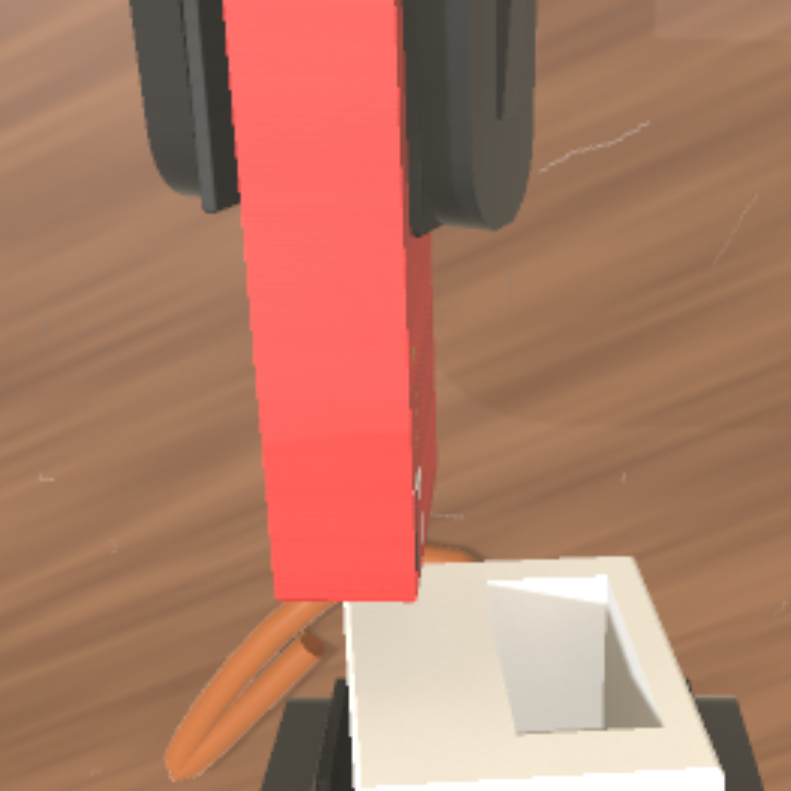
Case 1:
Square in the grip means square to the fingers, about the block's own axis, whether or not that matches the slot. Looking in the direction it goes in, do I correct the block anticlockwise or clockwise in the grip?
clockwise
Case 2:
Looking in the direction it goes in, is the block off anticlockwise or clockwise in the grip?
anticlockwise
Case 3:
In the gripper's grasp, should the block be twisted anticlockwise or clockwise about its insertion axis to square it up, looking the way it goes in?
Clockwise
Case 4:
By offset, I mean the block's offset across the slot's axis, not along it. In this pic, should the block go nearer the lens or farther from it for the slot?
Nearer
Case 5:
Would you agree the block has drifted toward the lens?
No
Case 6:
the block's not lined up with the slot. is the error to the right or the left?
to the left
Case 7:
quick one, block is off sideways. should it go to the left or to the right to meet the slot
to the right
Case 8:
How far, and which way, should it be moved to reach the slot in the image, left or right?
17.9 mm right
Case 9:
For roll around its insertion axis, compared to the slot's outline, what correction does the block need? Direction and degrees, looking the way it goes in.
Counterclockwise 7°
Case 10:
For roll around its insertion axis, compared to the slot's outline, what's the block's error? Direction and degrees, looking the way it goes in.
Clockwise 7°
